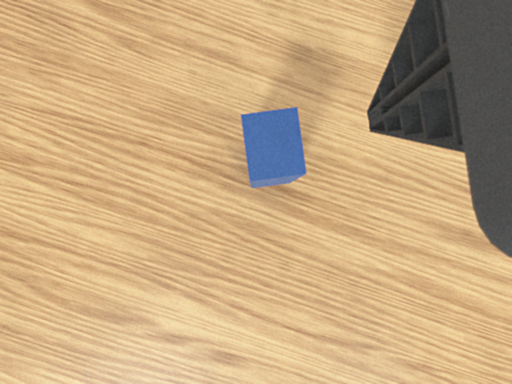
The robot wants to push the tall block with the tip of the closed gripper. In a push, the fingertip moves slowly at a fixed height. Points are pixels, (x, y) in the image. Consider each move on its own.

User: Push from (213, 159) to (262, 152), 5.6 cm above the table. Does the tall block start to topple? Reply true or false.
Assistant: true

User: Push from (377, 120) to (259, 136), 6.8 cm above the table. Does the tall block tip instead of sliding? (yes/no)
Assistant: yes
